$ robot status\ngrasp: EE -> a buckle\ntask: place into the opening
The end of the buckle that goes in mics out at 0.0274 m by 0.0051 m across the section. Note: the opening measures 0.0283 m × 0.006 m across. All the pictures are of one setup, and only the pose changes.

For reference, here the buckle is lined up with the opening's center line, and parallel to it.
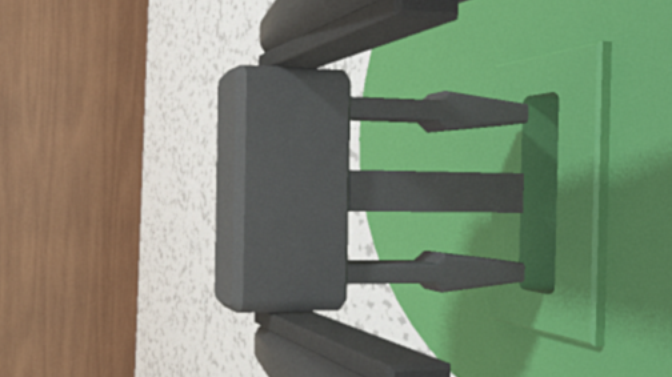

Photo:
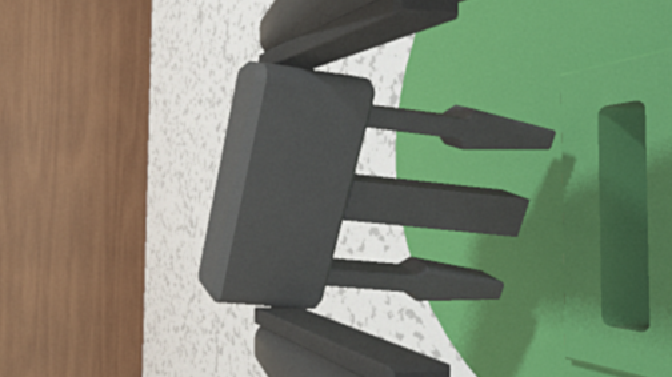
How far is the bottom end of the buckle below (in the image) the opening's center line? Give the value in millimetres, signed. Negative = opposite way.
0
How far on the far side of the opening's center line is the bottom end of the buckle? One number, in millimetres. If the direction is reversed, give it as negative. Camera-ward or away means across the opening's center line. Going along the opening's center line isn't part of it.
11
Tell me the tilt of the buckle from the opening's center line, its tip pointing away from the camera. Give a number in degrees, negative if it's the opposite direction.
-1
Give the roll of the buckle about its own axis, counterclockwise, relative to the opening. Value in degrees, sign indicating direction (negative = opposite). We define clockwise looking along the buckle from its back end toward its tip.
-18
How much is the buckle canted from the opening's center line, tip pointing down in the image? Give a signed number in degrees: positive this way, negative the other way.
5
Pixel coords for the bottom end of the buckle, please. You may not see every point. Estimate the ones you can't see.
[512, 213]

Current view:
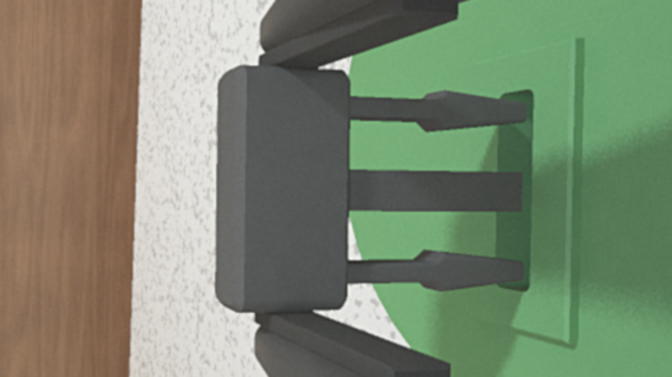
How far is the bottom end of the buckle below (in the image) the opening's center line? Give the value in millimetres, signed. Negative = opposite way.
0
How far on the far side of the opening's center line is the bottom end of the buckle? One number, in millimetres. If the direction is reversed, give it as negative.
0
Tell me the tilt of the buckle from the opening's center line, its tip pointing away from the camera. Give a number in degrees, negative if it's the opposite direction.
0
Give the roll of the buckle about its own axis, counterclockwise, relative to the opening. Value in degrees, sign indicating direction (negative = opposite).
0
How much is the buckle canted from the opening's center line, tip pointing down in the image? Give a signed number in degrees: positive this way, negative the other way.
0
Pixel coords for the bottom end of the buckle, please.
[509, 191]
